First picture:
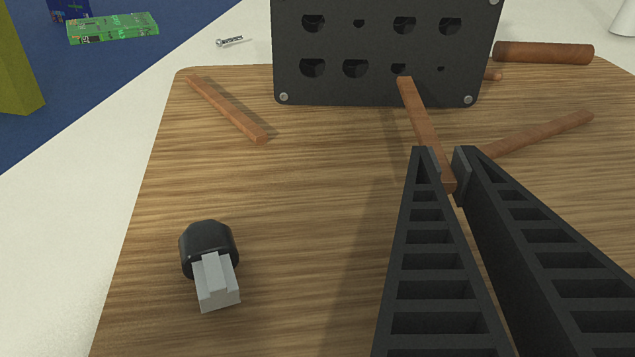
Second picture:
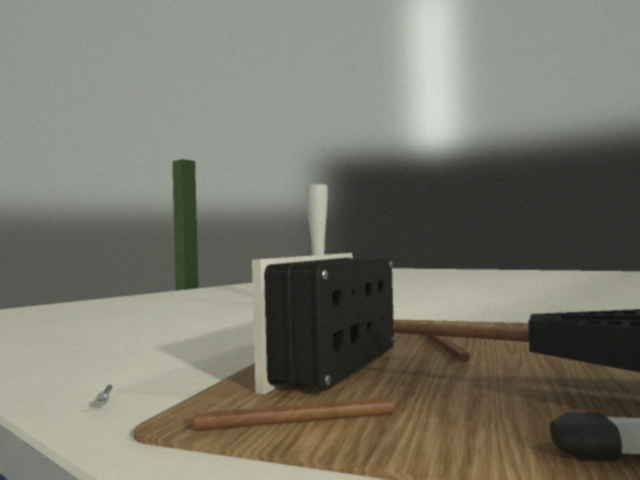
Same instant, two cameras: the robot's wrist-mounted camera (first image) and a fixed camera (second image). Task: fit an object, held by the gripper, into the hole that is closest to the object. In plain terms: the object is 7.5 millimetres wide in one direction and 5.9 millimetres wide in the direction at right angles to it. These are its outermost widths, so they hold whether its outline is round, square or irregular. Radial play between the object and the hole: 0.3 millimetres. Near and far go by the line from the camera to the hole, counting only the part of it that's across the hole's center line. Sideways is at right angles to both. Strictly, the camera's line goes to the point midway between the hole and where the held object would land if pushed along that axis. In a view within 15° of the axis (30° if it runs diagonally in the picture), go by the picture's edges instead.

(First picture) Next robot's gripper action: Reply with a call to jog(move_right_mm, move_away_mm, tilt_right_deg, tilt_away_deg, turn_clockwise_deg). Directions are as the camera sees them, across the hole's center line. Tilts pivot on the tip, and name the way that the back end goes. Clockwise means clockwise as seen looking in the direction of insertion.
jog(-0.2, 0.2, 1, 0, 2)
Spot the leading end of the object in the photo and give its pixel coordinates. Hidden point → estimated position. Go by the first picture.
(403, 80)
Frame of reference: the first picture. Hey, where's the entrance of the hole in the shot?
(398, 67)
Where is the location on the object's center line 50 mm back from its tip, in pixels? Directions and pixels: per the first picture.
(425, 133)
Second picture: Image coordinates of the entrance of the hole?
(369, 325)
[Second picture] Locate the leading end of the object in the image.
(394, 326)
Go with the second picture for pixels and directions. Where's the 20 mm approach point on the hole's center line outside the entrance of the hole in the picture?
(401, 327)
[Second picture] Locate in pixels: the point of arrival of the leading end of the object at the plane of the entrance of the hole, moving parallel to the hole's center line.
(369, 324)
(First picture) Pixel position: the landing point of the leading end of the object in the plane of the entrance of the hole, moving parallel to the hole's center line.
(398, 67)
